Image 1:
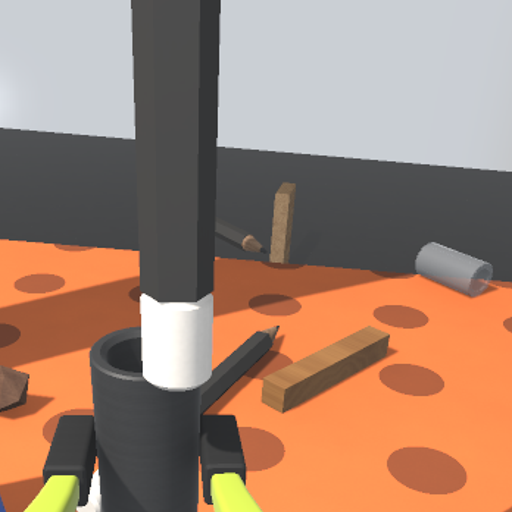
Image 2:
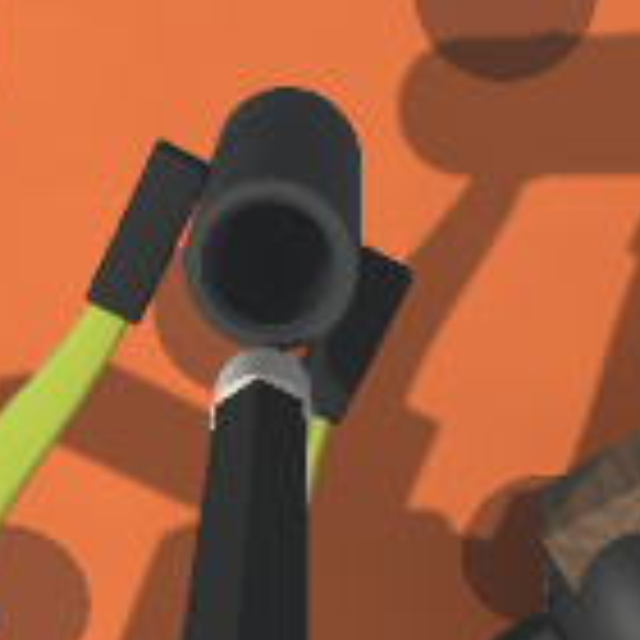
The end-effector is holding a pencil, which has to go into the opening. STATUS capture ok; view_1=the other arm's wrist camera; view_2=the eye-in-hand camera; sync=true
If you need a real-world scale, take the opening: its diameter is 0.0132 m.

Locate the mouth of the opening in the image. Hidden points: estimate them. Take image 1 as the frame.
(145, 350)
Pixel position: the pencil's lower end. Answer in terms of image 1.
(177, 378)
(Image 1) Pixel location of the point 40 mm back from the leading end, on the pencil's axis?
(176, 84)
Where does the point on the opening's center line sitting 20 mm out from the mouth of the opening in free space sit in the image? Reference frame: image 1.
(142, 232)
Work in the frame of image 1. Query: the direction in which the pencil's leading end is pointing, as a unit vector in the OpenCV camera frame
[-0.01, 0.87, 0.49]
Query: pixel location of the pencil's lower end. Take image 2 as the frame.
(263, 393)
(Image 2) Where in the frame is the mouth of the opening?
(271, 267)
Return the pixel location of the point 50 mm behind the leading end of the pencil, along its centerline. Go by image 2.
(254, 538)
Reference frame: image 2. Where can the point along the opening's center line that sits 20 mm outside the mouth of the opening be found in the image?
(263, 320)
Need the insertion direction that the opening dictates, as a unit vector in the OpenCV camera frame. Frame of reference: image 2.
[-0.03, -0.47, 0.88]
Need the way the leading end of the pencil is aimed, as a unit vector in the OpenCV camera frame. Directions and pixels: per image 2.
[-0.07, -0.41, 0.91]
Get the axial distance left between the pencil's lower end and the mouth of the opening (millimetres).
1.8 mm
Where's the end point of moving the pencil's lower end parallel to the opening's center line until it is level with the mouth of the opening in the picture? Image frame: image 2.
(264, 388)
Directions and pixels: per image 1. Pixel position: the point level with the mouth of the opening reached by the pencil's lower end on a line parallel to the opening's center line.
(177, 388)
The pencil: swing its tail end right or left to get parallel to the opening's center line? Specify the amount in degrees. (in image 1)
0°
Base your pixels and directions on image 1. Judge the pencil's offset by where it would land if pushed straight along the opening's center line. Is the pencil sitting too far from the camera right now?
No
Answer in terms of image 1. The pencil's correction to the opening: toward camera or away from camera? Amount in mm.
Away from camera, 12.3 mm.
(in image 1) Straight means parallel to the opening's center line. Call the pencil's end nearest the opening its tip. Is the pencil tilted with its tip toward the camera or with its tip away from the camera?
It's tilted 4° with its tip toward the camera.
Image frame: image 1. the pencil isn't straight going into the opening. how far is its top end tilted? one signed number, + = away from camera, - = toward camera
+4°
